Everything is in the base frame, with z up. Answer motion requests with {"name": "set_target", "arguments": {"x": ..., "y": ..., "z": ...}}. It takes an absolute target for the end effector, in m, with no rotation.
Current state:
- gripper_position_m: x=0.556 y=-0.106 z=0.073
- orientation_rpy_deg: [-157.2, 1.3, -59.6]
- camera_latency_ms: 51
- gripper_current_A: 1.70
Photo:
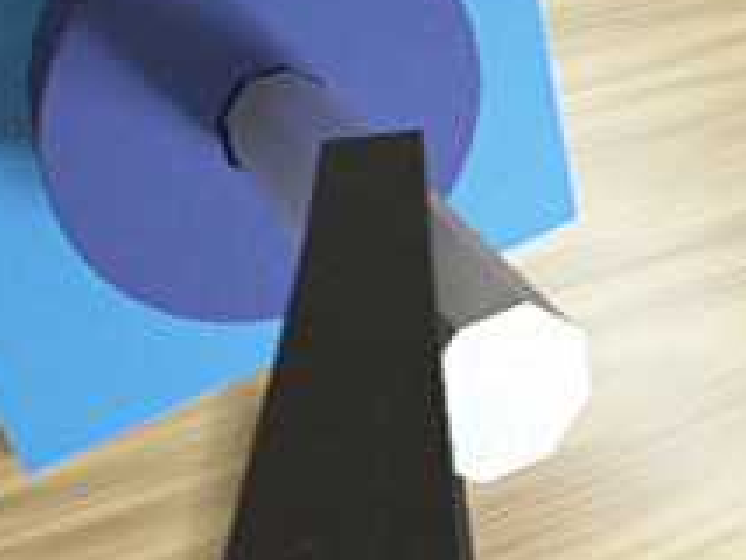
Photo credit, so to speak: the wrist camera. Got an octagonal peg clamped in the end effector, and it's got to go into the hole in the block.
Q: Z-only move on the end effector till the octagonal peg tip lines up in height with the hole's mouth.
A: {"name": "set_target", "arguments": {"x": 0.556, "y": -0.106, "z": 0.072}}
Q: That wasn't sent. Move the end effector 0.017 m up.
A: {"name": "set_target", "arguments": {"x": 0.556, "y": -0.106, "z": 0.090}}
